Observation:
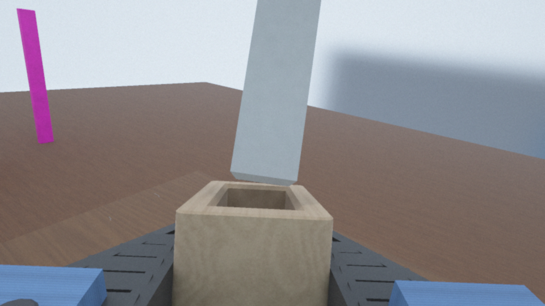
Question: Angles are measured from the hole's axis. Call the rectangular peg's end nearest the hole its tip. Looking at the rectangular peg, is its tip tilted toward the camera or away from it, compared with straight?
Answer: toward

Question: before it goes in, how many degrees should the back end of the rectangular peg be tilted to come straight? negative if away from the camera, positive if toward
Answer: +8°

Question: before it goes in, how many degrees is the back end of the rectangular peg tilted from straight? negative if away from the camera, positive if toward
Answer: -8°

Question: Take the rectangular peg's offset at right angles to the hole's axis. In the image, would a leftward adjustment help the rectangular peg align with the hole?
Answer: Yes

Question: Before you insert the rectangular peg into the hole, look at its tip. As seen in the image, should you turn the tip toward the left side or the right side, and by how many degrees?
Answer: The right side, 5 degrees
